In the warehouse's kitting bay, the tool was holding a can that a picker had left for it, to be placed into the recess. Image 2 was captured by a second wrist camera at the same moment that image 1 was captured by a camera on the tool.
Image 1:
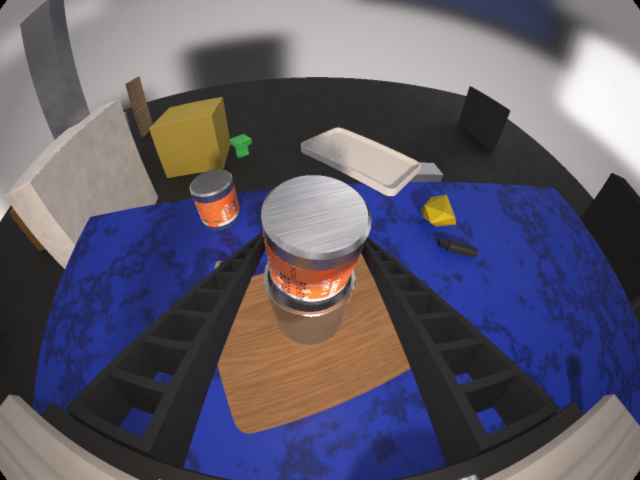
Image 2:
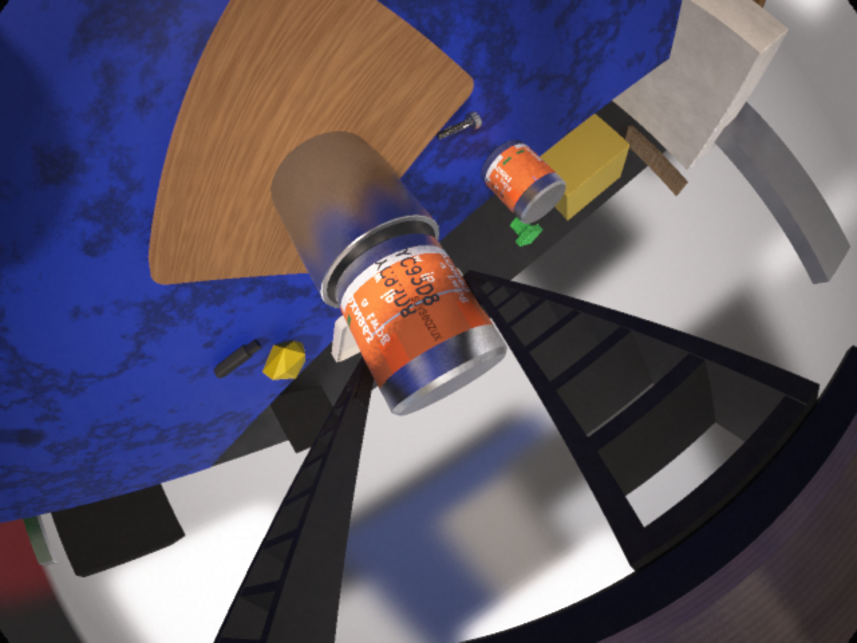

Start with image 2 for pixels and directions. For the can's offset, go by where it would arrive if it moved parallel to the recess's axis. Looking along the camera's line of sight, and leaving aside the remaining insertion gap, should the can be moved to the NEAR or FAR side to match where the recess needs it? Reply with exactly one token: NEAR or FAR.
NEAR

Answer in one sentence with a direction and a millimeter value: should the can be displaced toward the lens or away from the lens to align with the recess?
It should be displaced 1.5 mm toward the lens.

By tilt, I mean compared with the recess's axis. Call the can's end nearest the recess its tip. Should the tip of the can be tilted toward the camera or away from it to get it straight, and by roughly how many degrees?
Toward the camera, 4.0°

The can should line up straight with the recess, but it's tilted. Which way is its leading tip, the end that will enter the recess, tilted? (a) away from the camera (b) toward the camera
a

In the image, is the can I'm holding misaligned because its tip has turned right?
Yes
